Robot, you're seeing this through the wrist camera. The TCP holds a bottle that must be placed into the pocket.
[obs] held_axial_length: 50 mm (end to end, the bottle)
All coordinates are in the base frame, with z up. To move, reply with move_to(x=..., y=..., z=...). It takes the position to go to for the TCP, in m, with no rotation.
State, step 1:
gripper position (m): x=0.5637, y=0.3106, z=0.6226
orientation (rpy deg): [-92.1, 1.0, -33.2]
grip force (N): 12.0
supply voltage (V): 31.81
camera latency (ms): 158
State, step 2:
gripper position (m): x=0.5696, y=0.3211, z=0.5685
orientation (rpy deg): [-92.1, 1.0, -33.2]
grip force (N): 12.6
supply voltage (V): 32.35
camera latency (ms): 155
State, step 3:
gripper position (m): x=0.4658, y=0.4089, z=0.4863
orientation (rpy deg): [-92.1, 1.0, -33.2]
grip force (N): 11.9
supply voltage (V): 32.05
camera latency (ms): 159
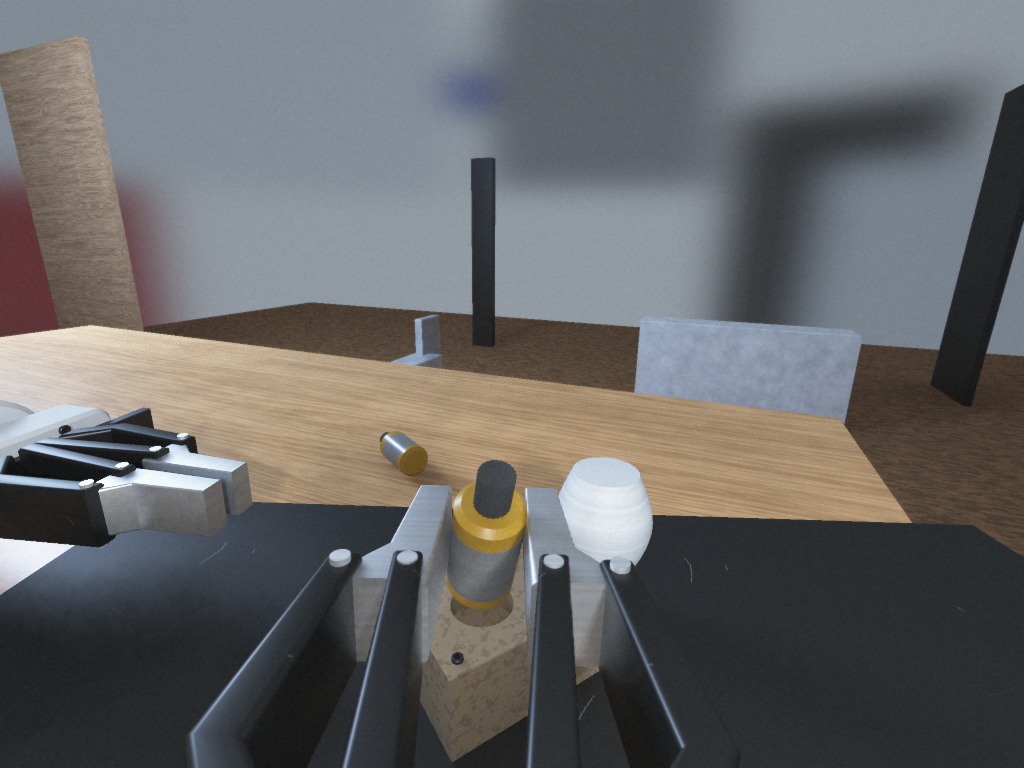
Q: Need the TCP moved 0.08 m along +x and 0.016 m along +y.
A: move_to(x=0.5458, y=0.4249, z=0.4863)

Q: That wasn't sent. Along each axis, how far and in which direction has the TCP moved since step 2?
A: x=-0.1038, y=0.0878, z=-0.0822

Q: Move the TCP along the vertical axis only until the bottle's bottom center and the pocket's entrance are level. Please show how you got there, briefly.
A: Now at x=0.4658, y=0.4089, z=0.4863
Move by x=0.0000, y=0.0000, z=-0.0188
x: 0.4658 + 0.0000 = 0.4658
y: 0.4089 + 0.0000 = 0.4089
z: 0.4863 - 0.0188 = 0.4675
Final answer: move_to(x=0.4658, y=0.4089, z=0.4675)
